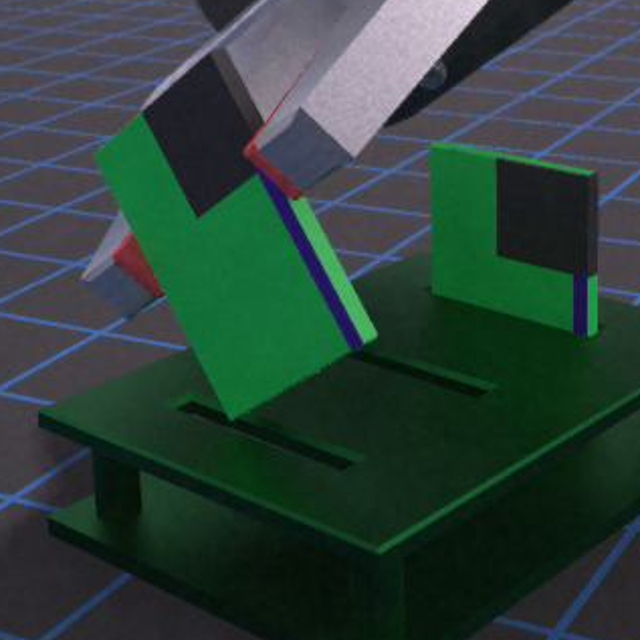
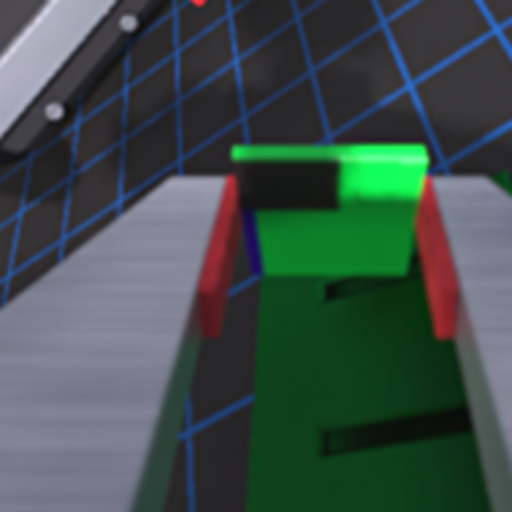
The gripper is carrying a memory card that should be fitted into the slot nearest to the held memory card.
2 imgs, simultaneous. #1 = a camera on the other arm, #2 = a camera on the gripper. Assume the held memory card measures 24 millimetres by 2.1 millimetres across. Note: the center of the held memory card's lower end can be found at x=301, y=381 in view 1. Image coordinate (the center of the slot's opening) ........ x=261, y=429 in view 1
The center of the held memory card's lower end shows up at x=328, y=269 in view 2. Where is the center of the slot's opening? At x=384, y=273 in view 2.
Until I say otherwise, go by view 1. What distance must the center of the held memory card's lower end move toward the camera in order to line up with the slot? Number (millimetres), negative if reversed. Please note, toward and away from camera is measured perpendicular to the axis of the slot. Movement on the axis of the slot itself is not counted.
-4.2
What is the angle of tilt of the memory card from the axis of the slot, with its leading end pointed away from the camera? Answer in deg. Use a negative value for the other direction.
-25
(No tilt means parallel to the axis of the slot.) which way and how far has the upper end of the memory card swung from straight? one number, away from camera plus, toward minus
+25°
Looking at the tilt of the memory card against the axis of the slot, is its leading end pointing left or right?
right
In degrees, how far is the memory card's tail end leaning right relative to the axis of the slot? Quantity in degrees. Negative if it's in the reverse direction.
-25
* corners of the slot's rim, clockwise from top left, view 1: x=171, y=403, x=191, y=395, x=358, y=457, x=339, y=467
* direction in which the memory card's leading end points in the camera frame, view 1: [0.48, 0.87, -0.11]
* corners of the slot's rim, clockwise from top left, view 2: x=321, y=283, x=452, y=244, x=454, y=262, x=321, y=299
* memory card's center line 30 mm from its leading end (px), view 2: x=329, y=161
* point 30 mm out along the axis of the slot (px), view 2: x=267, y=197
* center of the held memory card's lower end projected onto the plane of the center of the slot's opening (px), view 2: x=352, y=283
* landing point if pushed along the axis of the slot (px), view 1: x=304, y=444
